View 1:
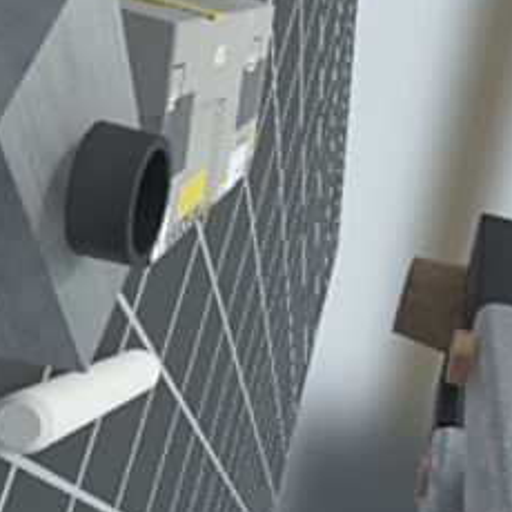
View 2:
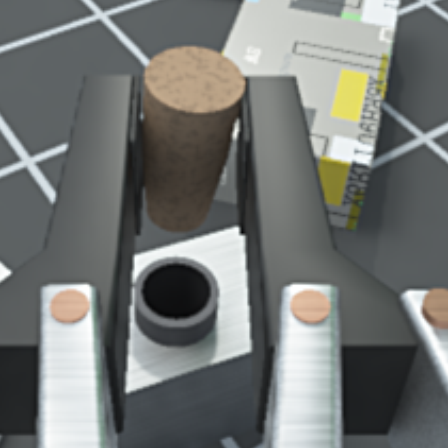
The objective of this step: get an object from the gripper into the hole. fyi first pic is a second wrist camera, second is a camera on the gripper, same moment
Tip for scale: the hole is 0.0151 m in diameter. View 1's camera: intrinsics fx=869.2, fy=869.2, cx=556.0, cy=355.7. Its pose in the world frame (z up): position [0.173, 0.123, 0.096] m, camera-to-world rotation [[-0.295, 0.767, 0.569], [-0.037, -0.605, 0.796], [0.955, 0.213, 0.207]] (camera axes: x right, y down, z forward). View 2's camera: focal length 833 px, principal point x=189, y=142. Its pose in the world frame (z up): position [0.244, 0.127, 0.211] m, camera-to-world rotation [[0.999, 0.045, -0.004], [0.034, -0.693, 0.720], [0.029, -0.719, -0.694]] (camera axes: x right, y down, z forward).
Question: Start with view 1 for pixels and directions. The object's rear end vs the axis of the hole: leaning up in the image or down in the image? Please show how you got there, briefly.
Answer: Tip at x=403, y=294
10 mm back along its center line: x=471, y=314
If it were straight, that would be at x=473, y=310
The difference has a component of 4.5 px down in the image
At about 7.05 px/mm, that's 4.5 / 7.05 = 0.6 mm
Its rear end leans asin(0.6 / 10) = 3° that way, so its tip points up in the image
Final answer: down
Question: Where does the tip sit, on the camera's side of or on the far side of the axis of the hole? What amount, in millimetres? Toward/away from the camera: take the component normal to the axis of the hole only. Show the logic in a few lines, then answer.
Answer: View 1: tip at x=403, y=294, hole at x=151, y=202
View 2: tip at x=177, y=208, hole at x=176, y=290
Let g be the gap along the axis, d the offset away from view 1's camera, and s the offset downward in view 1
s ≈ 4.4 mm
In view 1 it looks 33.2 mm out along the axis: 0.97 g + 0.25 d = 33.2
In view 2 it looks -0.3 mm across the axis (right is positive): 0.56 d + 0.83 s = -0.3
Solving: g = 36.0 mm, d = -7.1 mm
Final answer: camera's side, 7.1 mm
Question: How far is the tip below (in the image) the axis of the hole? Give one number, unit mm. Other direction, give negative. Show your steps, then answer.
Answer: Tip at x=403, y=294, hole at x=151, y=202
Gap along the axis ≈ 36.0 mm
Pushed straight in, it lands at x=129, y=231
Its miss has a component of 32.8 px down in the image
Scale that way ≈ 7.44 px/mm
Offset = 32.8 / 7.44 = 4.4 mm
Final answer: 4.4
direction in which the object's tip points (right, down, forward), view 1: [-0.93, -0.27, -0.24]
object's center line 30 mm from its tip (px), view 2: x=194, y=81
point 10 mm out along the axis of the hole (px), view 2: x=177, y=261
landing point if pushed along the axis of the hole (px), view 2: x=173, y=323
